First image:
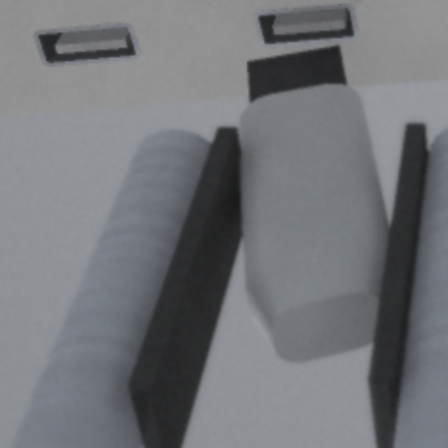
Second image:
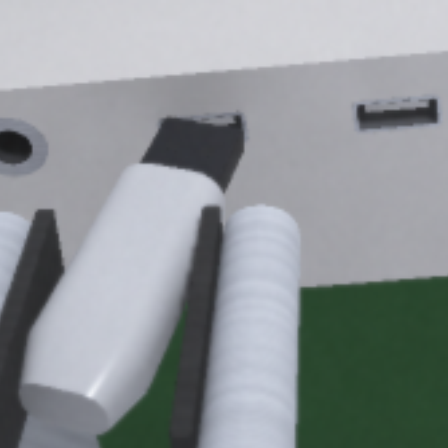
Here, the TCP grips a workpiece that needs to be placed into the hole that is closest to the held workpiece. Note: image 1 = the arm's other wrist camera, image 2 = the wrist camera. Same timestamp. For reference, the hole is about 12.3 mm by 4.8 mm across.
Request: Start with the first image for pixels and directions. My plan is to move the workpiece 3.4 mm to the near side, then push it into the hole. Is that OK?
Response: No. Tilt the workpiece's back end 13 deg left and 9 deg to the far side, pivoting on its tip. Roll it 5 deg counterclockwise, as seen from its back end. Then make that move, and slide it straight in.

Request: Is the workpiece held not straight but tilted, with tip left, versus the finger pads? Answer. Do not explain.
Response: yes
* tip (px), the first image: (295, 66)
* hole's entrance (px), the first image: (306, 26)
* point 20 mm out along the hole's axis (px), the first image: (275, 129)
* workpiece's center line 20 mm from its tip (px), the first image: (307, 163)
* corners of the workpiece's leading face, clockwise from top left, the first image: (246, 60), (339, 43), (342, 72), (250, 89)
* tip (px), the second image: (205, 132)
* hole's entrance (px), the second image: (203, 130)
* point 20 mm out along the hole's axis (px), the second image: (188, 227)
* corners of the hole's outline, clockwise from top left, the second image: (160, 121), (240, 115), (245, 139), (165, 146)
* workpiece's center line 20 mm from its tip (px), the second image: (152, 237)
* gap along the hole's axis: 4.3 mm
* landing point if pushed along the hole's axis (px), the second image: (208, 113)
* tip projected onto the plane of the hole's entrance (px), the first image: (301, 45)

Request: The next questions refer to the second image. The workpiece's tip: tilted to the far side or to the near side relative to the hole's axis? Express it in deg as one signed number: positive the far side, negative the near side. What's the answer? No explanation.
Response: -7

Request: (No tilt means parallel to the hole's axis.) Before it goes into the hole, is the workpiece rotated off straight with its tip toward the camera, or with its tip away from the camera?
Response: It's rotated with its tip toward the camera.
